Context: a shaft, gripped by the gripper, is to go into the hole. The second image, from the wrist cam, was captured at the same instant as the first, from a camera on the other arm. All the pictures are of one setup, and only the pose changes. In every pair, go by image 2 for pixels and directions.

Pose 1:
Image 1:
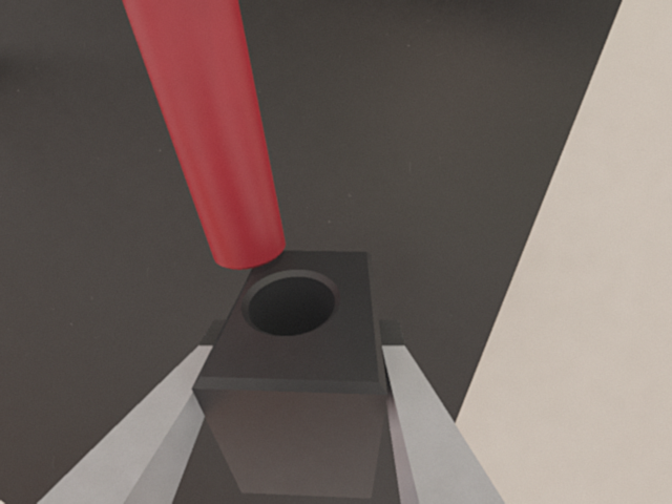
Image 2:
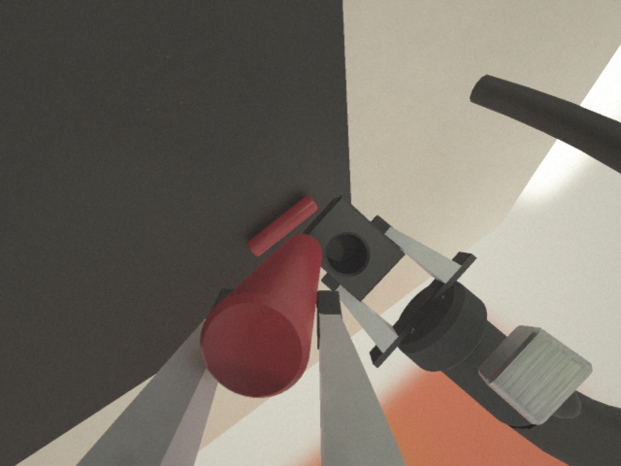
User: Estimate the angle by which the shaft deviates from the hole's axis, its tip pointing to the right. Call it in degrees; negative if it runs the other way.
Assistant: +4

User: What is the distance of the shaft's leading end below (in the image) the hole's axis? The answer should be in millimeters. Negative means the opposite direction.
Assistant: -1.4
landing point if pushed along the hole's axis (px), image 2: (302, 252)
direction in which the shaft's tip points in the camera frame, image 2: [0.06, -0.12, 0.99]

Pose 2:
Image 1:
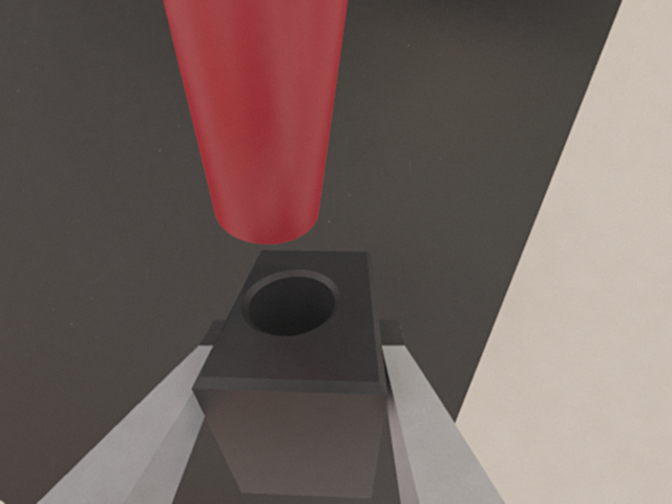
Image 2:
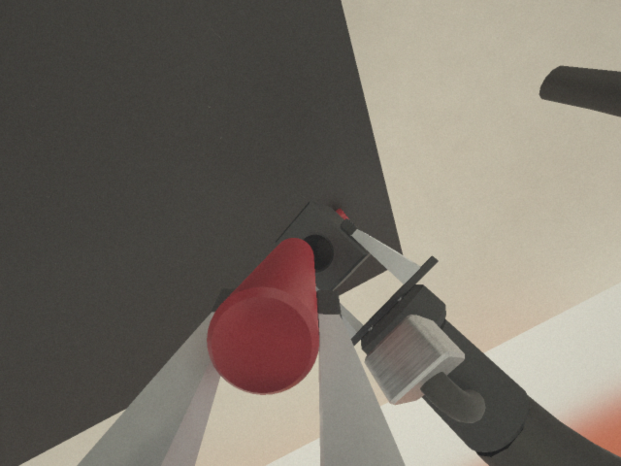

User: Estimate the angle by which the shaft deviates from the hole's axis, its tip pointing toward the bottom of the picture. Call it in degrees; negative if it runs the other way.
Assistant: -9

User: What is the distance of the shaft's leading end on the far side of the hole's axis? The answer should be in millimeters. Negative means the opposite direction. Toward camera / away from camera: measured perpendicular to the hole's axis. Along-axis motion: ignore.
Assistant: +5.5
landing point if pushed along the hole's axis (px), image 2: (308, 253)
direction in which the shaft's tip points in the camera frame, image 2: [0.00, -0.09, 1.00]

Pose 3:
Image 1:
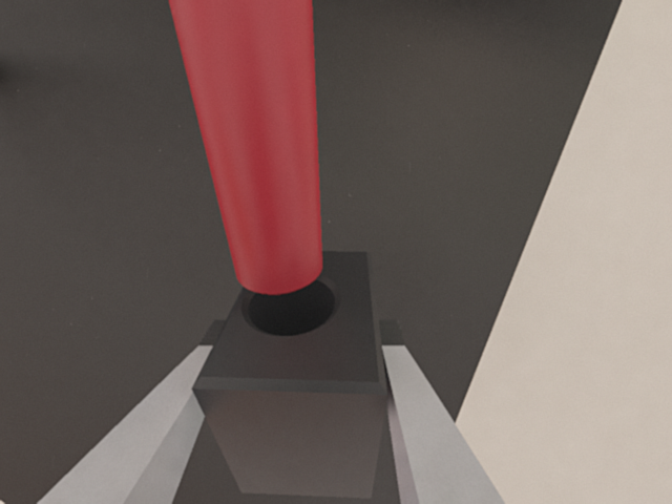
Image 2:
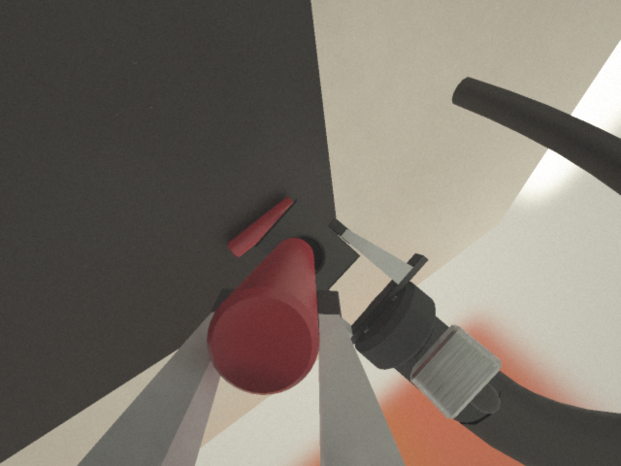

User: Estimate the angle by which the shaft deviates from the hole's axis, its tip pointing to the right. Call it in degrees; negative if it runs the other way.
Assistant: 0

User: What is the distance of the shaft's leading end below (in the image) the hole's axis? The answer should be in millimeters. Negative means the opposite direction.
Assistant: -0.7
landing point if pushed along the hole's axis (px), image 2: (294, 255)
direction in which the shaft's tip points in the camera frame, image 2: [0.00, -0.09, 1.00]

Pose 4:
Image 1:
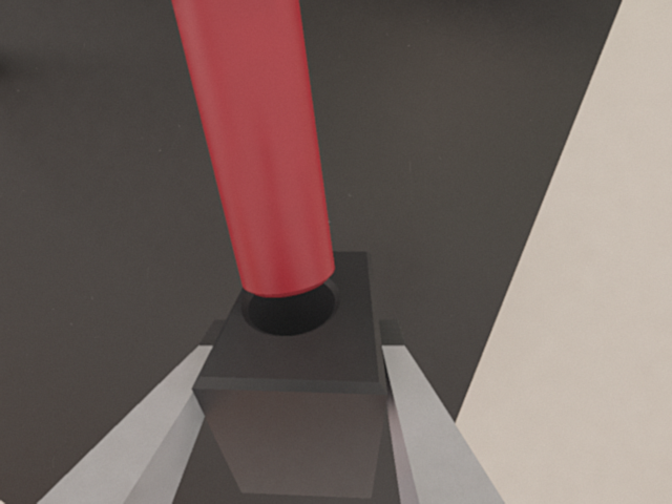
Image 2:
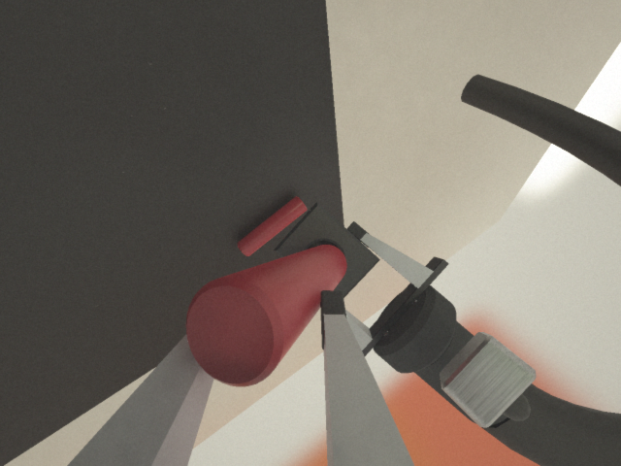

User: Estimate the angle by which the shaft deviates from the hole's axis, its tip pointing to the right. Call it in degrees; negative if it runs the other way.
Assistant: +15

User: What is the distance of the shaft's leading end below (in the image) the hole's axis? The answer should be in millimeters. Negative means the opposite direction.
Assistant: +0.9
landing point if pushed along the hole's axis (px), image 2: (326, 261)
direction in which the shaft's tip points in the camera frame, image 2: [0.26, -0.03, 0.97]

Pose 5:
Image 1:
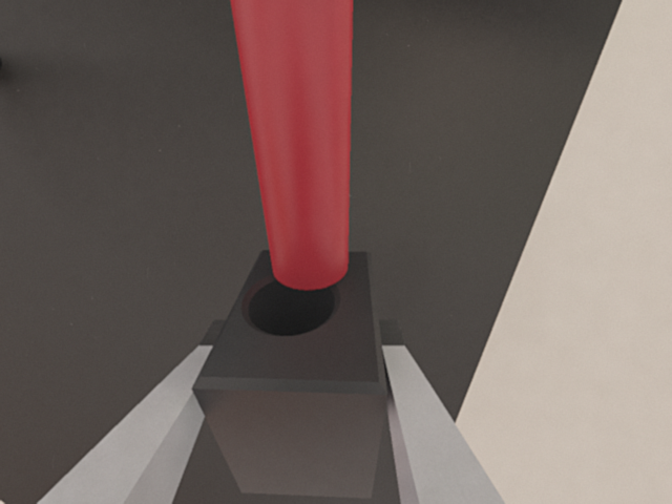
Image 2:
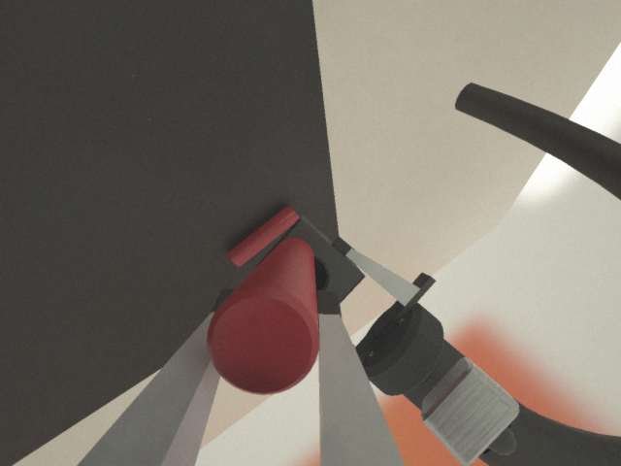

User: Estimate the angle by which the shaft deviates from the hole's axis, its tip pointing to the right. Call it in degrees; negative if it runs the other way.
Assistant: 0

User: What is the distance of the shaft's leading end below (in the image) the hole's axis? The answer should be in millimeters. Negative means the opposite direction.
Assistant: -15.5
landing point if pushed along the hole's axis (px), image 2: (293, 257)
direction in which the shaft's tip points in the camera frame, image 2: [0.00, -0.09, 1.00]

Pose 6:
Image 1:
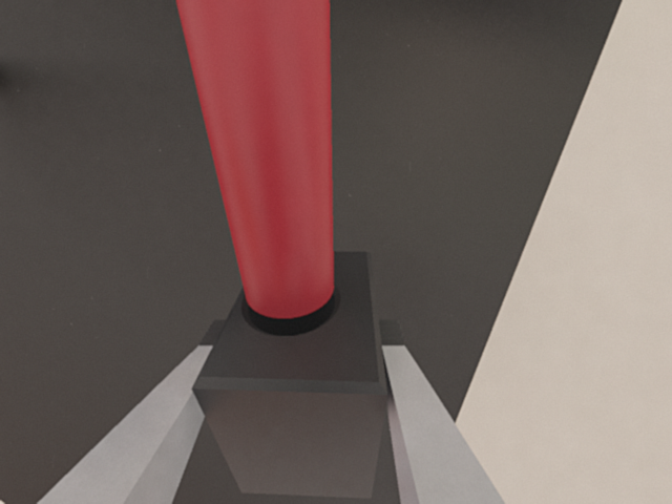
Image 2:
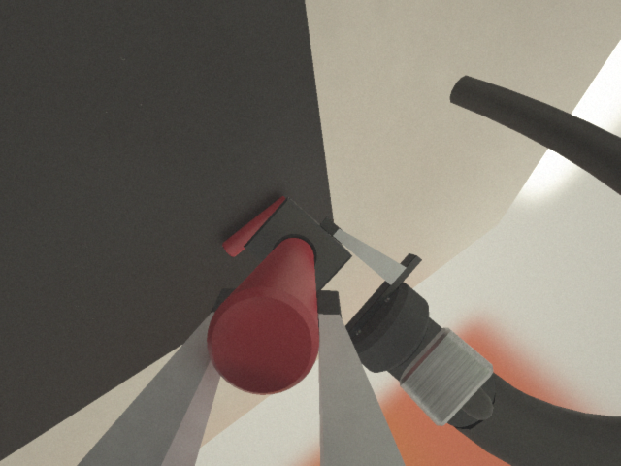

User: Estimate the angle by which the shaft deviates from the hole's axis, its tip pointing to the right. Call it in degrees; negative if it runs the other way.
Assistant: 0

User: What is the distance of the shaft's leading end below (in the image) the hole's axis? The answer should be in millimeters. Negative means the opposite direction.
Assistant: 0.0
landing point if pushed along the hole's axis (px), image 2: (294, 256)
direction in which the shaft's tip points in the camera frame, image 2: [0.00, -0.09, 1.00]
